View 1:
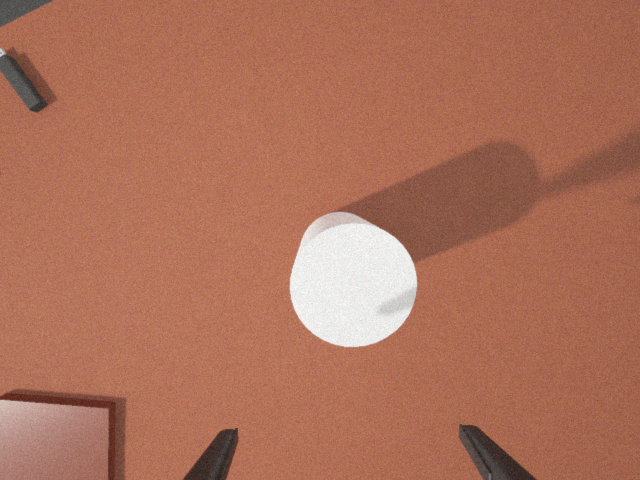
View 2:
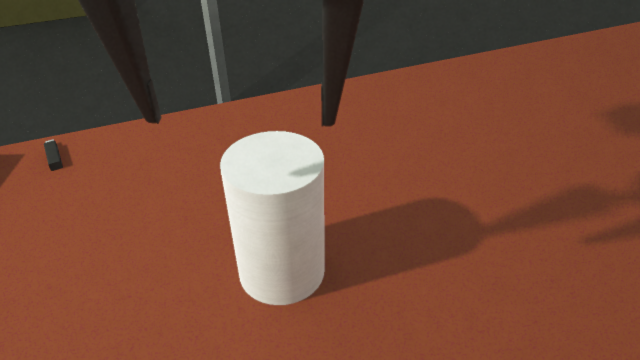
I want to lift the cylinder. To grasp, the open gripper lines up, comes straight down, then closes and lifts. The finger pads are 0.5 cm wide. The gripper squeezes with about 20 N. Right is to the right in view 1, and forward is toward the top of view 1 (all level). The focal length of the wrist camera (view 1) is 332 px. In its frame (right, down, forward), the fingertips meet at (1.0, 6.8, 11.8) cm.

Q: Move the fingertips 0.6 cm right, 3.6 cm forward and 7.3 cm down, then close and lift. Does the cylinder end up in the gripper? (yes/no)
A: yes
